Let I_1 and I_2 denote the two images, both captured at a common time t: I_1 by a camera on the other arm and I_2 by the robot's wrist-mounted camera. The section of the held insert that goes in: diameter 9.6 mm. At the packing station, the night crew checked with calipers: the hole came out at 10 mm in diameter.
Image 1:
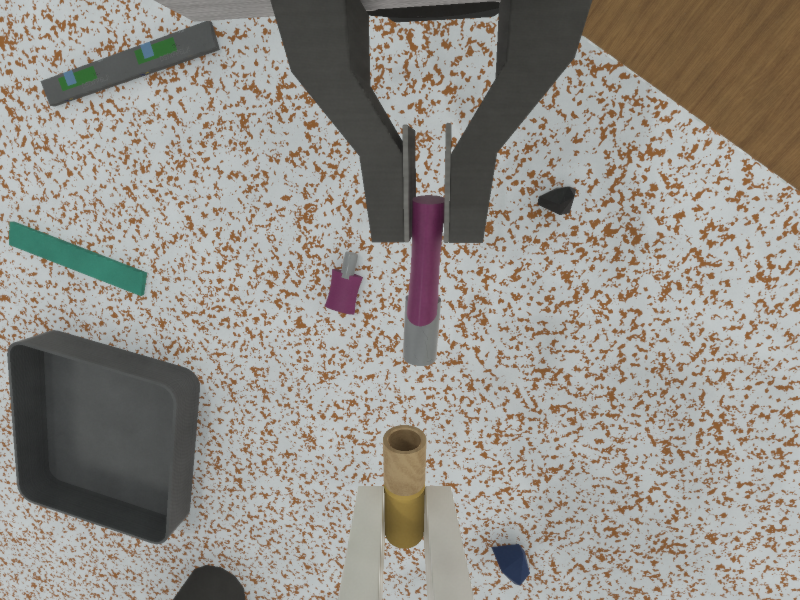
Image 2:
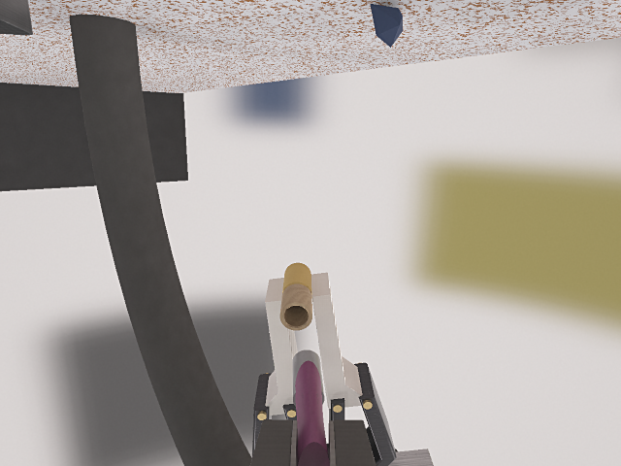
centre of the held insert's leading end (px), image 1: x=419, y=358
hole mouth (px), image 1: x=404, y=438
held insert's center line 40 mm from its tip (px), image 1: x=428, y=214
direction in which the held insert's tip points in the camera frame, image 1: [-0.04, 0.94, 0.34]
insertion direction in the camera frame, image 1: [0.00, 0.94, 0.34]
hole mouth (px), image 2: x=296, y=316
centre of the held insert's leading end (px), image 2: x=306, y=360
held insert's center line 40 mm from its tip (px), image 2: x=313, y=464
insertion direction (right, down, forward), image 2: [-0.01, -0.35, 0.94]
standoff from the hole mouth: 28.0 mm
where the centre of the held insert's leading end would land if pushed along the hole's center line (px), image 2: x=306, y=316
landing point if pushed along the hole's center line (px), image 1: x=417, y=439
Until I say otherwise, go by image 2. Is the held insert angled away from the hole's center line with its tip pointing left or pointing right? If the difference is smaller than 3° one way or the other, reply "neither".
neither
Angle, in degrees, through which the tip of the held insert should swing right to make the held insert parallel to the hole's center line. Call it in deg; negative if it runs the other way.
2
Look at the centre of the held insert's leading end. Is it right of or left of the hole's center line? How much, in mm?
right, 4.1 mm
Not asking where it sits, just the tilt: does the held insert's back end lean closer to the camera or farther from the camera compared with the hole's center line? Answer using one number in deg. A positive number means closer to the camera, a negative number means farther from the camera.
0
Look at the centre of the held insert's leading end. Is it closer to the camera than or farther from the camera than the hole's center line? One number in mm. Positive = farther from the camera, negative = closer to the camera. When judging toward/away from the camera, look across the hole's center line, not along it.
-0.4
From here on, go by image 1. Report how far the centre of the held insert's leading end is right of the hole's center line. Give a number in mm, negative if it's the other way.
4.1
